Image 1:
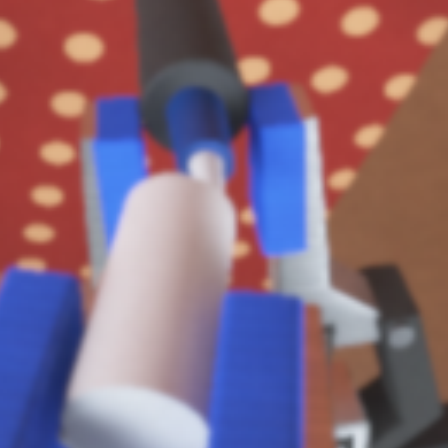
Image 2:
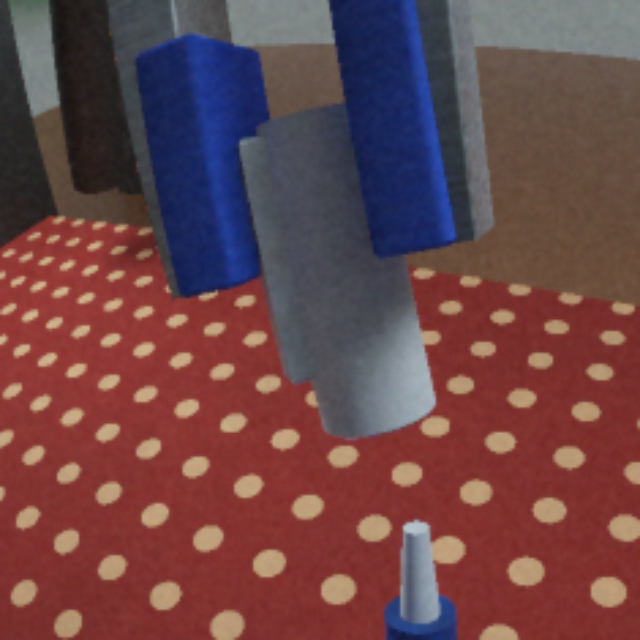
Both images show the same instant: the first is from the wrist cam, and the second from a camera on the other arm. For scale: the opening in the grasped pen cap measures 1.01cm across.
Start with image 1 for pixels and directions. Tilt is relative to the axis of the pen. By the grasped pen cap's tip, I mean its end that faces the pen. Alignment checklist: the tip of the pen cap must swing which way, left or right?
left
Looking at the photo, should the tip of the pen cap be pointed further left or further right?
It should be pointed further left.
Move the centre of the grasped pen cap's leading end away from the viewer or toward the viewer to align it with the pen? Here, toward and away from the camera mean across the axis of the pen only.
away
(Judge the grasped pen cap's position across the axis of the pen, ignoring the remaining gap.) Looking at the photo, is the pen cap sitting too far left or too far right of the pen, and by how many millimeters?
Too far left, 4 mm
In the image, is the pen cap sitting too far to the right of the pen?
No
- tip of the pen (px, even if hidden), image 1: (214, 209)
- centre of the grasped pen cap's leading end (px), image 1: (180, 217)
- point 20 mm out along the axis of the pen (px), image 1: (236, 315)
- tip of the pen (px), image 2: (416, 527)
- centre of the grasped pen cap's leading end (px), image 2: (380, 415)
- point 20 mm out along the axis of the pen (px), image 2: (411, 330)
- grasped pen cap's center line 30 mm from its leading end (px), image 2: (317, 123)
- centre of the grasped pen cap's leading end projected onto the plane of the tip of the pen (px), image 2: (383, 498)
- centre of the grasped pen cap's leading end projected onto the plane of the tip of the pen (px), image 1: (174, 172)
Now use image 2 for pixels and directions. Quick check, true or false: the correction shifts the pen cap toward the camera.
True
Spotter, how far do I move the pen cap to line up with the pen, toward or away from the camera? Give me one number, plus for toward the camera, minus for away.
+7 mm
